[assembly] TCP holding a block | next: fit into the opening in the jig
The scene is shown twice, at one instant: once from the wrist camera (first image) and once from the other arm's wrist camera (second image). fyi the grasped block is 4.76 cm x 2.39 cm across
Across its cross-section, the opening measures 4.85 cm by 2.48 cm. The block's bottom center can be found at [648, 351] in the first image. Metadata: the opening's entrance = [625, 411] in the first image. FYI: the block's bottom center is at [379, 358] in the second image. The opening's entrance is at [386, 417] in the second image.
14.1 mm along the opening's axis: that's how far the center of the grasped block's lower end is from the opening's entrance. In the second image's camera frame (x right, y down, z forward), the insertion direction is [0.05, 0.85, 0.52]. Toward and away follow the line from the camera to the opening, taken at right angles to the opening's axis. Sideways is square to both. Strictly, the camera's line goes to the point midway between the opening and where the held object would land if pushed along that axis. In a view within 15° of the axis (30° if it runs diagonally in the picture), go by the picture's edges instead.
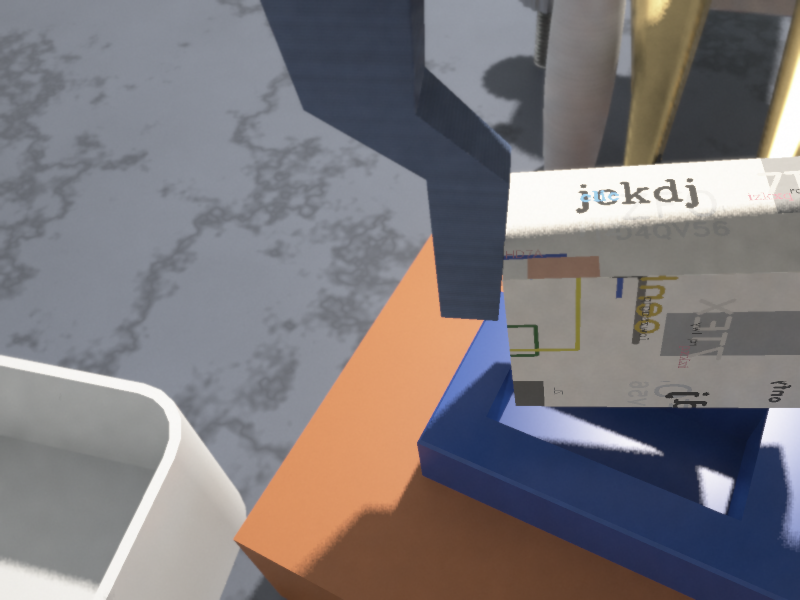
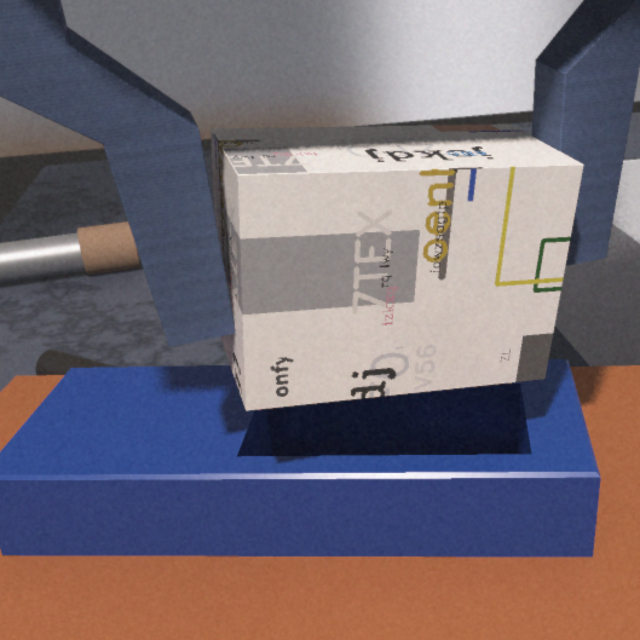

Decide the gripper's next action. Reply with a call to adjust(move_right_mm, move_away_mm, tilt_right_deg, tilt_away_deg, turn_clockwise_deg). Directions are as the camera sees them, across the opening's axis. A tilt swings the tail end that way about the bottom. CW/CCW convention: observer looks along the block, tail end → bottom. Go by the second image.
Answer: adjust(0.6, 5.4, -6, 2, 21)

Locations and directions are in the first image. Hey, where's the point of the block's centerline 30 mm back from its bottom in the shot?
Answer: [664, 233]

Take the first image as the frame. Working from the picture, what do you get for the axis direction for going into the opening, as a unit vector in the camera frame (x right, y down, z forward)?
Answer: [0.08, 0.60, 0.79]

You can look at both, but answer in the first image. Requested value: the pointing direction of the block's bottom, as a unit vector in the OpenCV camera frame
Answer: [0.17, 0.65, 0.74]

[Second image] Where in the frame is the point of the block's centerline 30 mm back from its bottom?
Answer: [390, 171]

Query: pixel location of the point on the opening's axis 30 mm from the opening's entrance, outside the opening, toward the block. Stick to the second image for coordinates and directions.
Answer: [377, 252]

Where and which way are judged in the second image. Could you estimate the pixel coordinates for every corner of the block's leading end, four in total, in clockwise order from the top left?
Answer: [221, 339], [485, 317], [544, 379], [245, 411]

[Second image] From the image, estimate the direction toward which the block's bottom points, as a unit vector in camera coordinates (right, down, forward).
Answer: [-0.05, 0.84, 0.54]

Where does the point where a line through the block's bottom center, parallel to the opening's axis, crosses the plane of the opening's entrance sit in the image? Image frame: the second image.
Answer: [383, 433]

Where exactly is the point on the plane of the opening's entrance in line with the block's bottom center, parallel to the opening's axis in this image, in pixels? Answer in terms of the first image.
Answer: [634, 390]

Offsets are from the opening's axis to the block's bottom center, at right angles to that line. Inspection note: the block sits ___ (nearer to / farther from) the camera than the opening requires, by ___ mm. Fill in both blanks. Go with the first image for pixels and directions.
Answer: Farther from, 5.4 mm

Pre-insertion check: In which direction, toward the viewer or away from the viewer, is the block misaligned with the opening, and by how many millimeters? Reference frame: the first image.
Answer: Away from the viewer, 5.4 mm
